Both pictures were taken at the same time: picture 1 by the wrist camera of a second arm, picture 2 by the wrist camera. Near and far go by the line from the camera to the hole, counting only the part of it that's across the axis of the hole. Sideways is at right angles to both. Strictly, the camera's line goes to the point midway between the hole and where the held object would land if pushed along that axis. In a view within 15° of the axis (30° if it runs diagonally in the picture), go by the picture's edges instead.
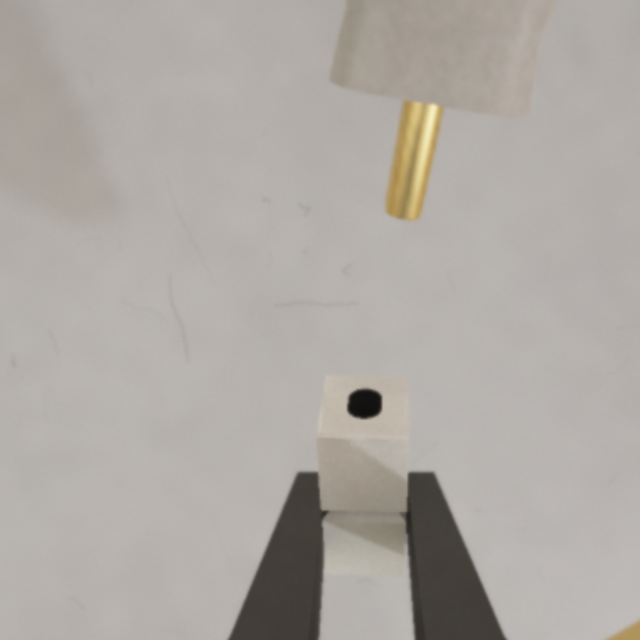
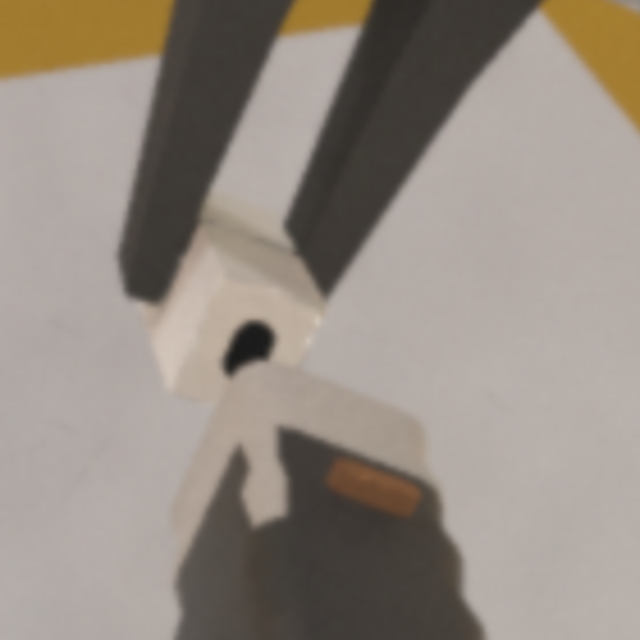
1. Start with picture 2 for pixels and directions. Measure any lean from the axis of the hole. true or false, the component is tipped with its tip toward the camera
false
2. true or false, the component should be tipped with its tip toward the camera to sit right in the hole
true
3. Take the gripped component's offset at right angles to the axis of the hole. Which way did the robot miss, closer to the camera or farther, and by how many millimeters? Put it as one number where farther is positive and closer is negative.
-6.2 mm
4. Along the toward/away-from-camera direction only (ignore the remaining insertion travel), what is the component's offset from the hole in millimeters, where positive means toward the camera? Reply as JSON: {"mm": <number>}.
{"mm": 6.2}
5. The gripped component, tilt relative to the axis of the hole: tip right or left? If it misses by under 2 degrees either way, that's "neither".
right
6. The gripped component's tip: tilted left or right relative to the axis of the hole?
right
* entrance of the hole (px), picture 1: (364, 403)
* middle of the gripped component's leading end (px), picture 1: (402, 209)
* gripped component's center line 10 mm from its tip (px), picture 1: (425, 94)
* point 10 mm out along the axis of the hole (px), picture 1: (363, 331)
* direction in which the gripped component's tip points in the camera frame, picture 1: [-0.15, 0.79, 0.59]
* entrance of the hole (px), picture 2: (248, 351)
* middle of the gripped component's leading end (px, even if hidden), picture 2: (289, 423)
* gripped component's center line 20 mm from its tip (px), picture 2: (306, 538)
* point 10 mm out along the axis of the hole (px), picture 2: (270, 400)
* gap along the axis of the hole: 25.8 mm
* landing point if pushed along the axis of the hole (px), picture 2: (229, 292)
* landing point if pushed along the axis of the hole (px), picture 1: (397, 427)
